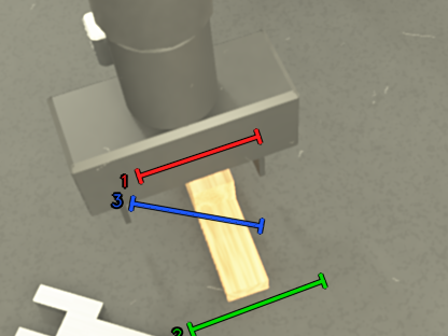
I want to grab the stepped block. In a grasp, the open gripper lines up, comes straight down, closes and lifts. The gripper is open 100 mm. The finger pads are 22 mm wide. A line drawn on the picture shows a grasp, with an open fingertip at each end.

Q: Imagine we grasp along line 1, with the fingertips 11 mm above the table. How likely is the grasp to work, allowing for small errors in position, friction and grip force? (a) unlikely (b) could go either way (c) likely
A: c
